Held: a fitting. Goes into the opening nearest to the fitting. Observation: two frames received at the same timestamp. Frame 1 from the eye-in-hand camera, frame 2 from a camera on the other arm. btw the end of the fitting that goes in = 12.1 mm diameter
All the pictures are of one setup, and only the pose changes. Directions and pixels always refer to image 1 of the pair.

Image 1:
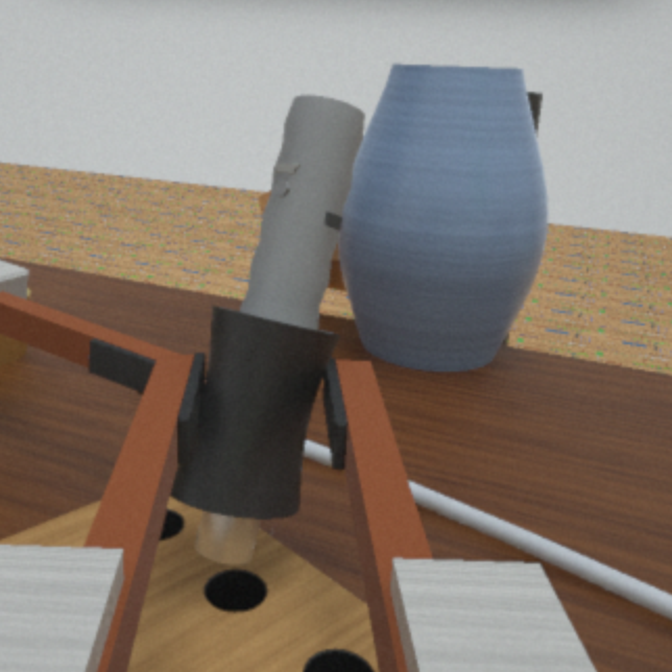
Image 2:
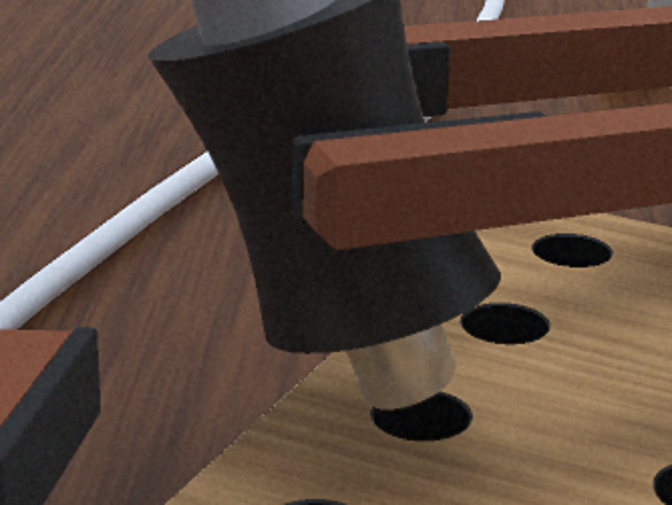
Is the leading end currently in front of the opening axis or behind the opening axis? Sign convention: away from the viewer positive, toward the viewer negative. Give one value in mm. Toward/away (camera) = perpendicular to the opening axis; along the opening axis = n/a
+3.0
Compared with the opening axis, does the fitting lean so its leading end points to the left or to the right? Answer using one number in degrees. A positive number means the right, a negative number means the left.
-12
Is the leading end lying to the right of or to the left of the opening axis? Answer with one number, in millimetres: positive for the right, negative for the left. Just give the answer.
-2.8
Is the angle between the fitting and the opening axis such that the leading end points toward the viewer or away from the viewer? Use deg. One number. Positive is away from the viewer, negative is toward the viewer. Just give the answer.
-18
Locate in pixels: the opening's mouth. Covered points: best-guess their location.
(235, 590)
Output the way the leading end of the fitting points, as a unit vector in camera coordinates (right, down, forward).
[-0.23, 0.97, -0.02]

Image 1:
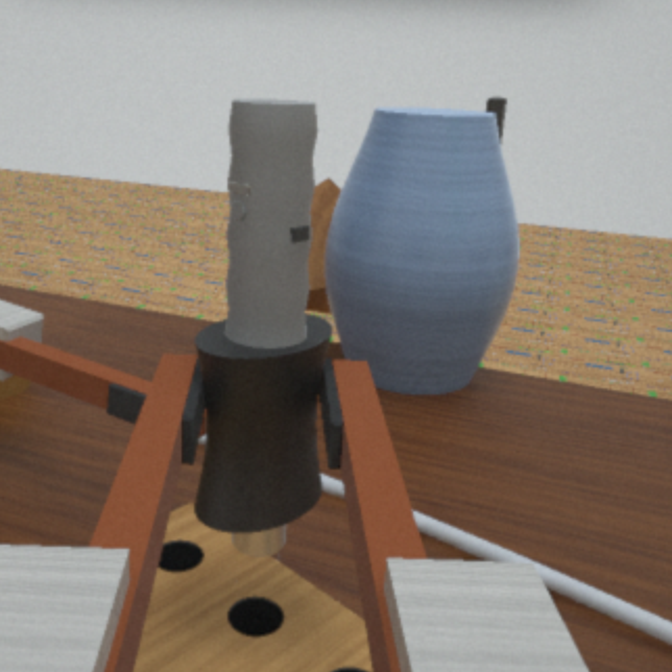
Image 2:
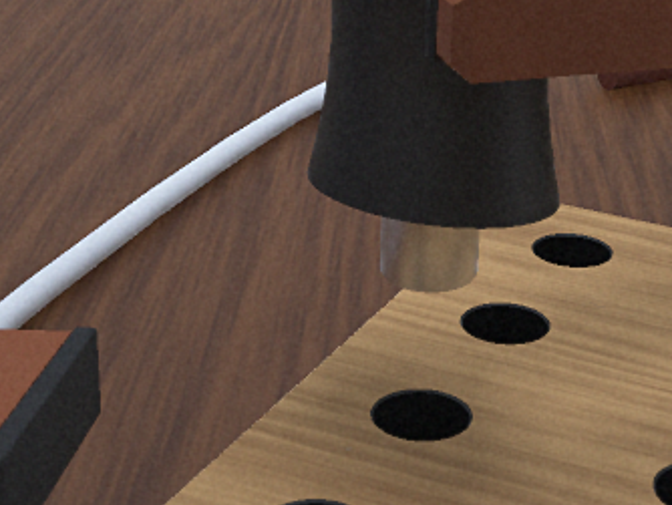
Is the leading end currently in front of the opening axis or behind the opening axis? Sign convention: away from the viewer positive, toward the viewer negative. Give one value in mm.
0.0
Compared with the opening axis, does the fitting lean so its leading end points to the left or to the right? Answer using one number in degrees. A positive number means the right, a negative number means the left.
0
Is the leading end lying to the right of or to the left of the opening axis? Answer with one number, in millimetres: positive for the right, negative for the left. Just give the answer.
0.0
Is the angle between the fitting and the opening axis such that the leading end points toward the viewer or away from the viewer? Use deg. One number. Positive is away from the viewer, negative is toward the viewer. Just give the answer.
0
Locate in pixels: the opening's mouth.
(255, 616)
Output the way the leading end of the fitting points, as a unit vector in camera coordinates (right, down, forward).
[-0.03, 0.95, 0.30]

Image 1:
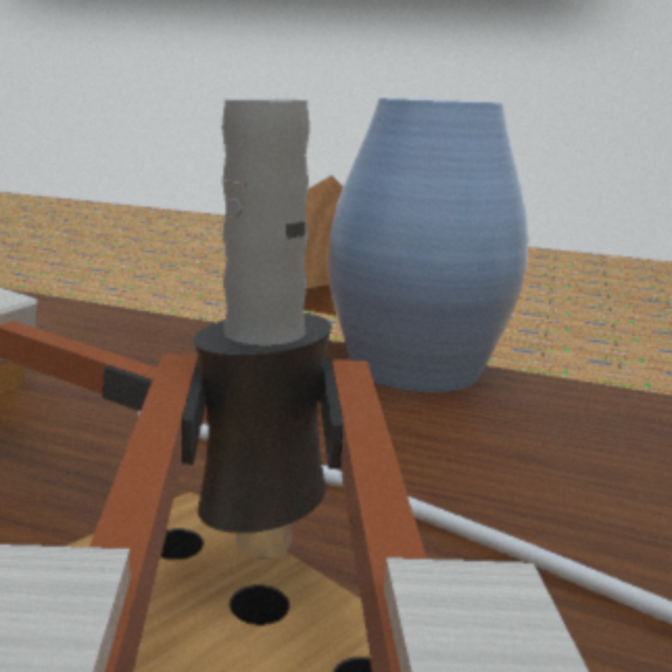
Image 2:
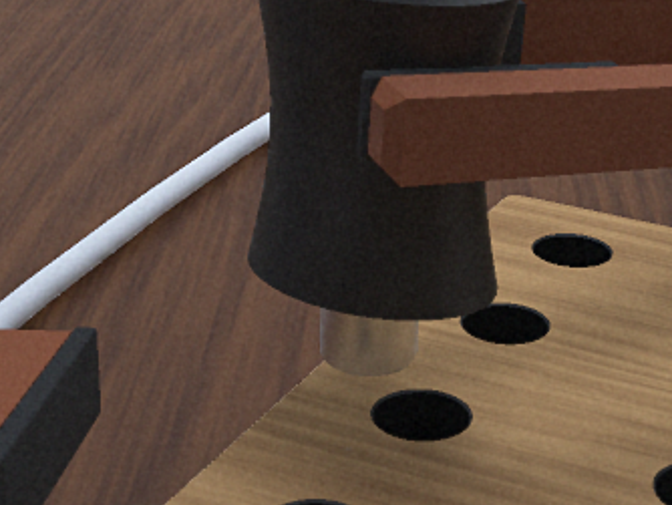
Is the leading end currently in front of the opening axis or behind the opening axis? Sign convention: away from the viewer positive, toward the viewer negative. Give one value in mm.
+7.4
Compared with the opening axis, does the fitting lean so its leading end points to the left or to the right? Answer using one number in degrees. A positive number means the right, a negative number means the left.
+2
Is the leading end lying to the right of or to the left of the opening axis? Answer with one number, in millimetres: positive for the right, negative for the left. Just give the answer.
+0.3
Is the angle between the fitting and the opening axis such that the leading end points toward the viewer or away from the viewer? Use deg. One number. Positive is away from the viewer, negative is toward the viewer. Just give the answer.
0
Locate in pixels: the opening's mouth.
(259, 604)
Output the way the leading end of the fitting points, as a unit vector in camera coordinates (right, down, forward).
[-0.01, 0.96, 0.27]

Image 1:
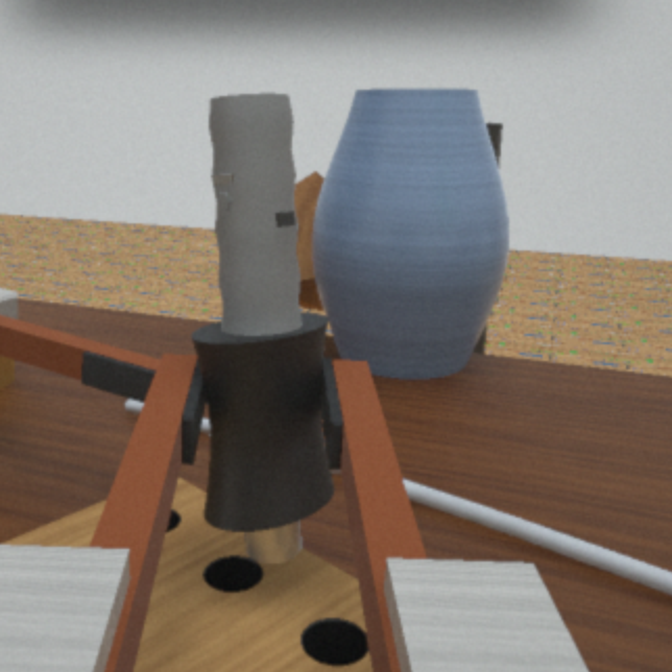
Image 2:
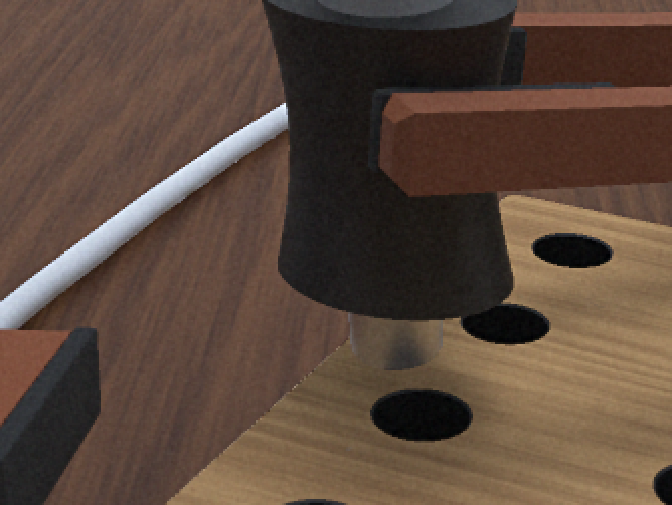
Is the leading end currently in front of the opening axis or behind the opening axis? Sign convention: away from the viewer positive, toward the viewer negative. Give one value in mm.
+0.2
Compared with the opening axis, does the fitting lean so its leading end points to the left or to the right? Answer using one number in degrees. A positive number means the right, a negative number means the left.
+3
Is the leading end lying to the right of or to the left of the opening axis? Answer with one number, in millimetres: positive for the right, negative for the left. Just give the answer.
+8.7
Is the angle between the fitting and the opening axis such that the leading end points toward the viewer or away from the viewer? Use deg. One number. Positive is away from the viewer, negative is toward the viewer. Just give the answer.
-5
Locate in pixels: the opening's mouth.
(233, 573)
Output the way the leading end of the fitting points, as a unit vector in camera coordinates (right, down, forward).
[0.05, 0.98, 0.17]

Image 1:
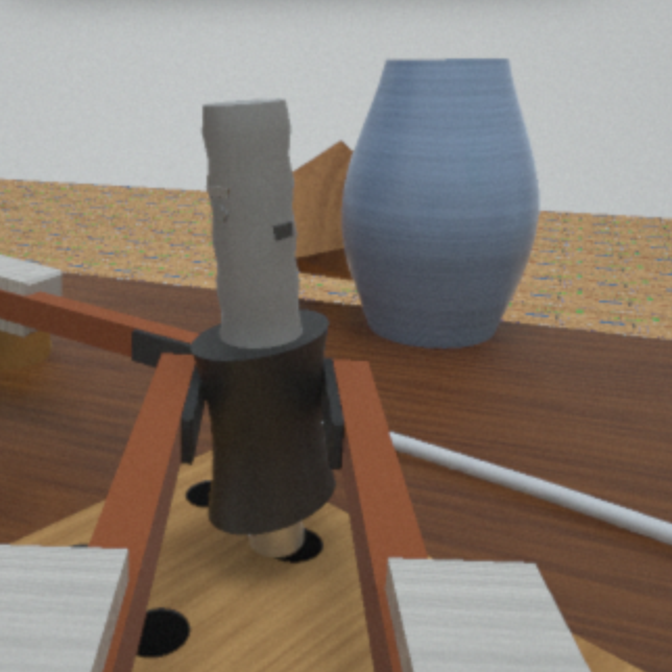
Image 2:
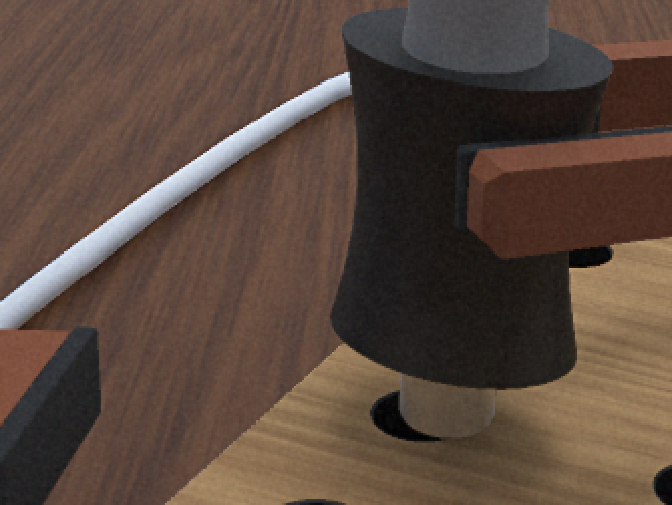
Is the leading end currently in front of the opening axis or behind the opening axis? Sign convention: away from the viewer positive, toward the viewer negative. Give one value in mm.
-1.9
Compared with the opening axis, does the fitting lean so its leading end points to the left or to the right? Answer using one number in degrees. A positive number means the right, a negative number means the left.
+3
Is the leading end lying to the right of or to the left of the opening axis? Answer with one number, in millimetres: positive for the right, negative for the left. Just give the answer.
-3.9
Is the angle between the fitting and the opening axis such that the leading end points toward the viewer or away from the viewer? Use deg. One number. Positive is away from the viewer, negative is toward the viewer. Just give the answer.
0
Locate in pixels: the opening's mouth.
(294, 544)
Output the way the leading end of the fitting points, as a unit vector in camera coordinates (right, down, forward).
[0.07, 0.95, 0.30]
